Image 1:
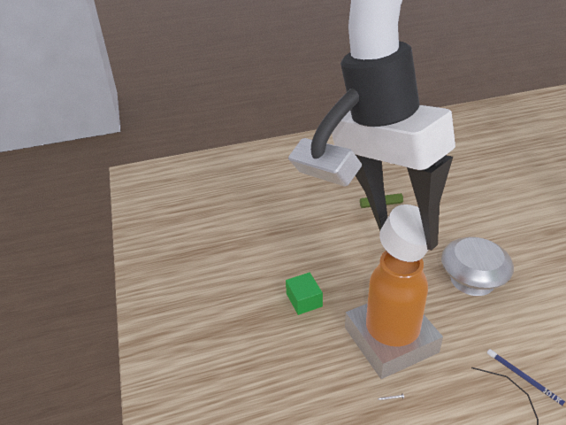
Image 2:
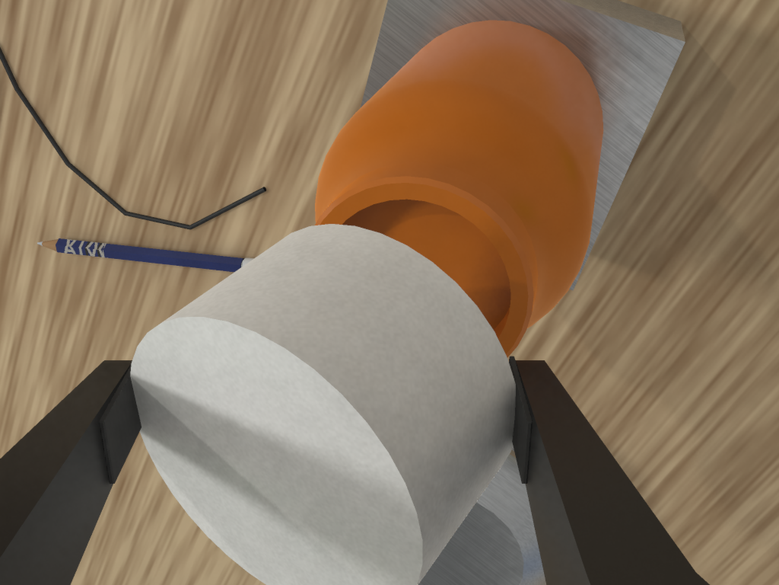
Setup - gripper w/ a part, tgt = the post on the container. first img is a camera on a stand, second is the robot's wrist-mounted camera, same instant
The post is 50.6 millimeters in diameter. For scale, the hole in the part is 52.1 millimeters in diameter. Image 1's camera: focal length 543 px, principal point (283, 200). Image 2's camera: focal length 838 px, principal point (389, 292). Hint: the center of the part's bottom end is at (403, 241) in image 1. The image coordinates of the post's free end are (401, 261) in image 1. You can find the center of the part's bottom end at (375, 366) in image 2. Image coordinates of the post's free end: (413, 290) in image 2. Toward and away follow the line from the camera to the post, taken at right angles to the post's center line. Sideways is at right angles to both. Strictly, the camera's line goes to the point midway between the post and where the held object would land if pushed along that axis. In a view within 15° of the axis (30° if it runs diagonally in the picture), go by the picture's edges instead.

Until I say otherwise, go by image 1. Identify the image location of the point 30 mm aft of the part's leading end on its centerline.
(413, 225)

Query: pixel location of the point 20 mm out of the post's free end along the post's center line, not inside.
(403, 249)

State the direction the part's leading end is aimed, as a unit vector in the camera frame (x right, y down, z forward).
[-0.22, 0.64, 0.73]

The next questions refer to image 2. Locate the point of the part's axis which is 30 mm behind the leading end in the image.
(269, 471)

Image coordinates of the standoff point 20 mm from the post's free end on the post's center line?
(389, 338)

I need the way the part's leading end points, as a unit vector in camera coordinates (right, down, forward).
[0.53, -0.47, 0.70]

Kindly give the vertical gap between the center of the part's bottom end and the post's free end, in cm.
3.28 cm

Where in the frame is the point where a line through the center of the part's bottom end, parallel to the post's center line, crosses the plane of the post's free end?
(416, 283)

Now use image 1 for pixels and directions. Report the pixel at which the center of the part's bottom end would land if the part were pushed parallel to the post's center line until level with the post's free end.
(400, 261)

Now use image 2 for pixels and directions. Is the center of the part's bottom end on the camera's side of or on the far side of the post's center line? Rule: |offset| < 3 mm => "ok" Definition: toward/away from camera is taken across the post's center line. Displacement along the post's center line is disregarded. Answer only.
ok

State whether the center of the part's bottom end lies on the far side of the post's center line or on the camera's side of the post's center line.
Camera's side

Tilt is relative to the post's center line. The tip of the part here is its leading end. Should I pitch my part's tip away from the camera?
Yes.

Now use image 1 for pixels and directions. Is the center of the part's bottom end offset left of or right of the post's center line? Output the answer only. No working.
Left
